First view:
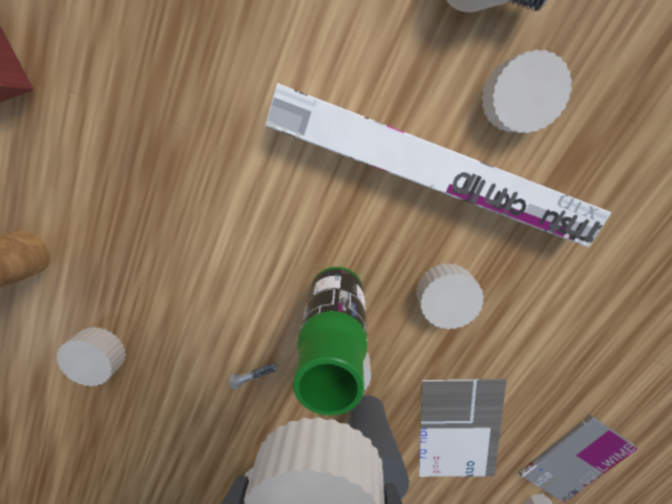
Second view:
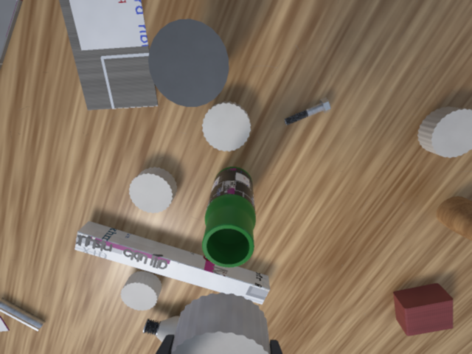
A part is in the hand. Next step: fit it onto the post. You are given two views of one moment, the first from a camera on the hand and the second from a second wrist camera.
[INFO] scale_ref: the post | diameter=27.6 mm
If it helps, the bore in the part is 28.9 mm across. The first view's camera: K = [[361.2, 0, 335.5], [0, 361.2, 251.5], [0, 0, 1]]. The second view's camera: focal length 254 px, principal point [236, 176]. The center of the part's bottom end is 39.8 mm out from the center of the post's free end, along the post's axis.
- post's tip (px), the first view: [328, 388]
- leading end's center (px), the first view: [319, 467]
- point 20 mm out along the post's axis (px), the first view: [324, 430]
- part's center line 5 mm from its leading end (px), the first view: [317, 484]
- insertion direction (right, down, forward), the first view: [0.04, -0.34, 0.94]
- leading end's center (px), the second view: [222, 326]
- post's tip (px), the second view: [228, 247]
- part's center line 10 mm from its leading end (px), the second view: [221, 352]
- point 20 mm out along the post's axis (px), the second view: [225, 274]
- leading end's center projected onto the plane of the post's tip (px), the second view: [228, 258]
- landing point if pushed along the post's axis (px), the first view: [328, 372]

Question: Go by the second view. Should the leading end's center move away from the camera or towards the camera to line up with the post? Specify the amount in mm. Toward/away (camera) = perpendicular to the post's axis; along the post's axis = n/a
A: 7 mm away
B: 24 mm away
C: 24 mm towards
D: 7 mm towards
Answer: D

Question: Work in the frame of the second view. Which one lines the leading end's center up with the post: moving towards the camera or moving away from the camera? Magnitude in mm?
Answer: towards, 7 mm

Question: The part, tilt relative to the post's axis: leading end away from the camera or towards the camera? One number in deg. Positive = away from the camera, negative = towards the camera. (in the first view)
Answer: 0.9
